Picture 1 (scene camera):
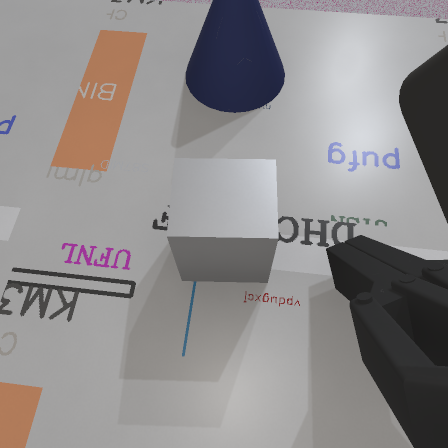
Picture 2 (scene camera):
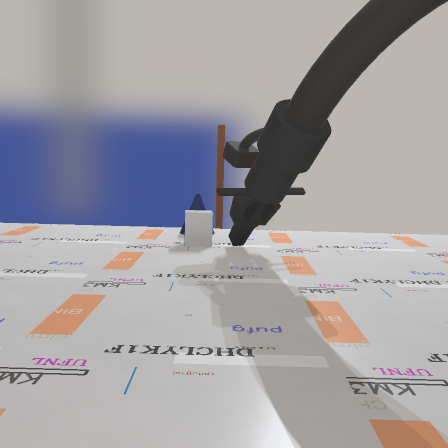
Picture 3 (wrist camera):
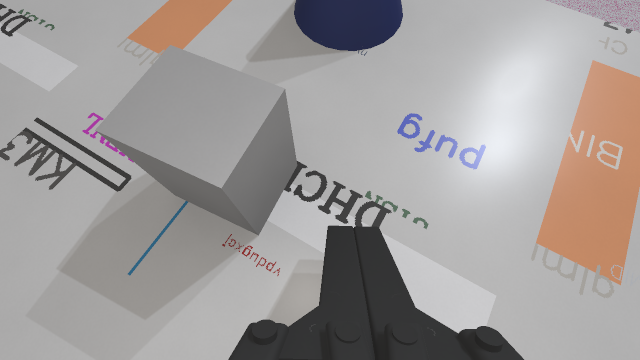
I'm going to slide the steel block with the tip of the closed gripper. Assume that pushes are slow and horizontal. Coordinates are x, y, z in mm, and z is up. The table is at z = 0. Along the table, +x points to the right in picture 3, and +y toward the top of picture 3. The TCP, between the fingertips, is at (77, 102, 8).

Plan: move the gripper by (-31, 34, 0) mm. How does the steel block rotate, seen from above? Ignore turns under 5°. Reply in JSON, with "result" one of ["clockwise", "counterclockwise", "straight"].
{"result": "counterclockwise"}

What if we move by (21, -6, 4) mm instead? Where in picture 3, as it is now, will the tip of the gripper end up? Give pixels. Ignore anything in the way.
(418, 270)

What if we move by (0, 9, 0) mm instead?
(350, 226)

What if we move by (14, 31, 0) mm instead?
(385, 170)
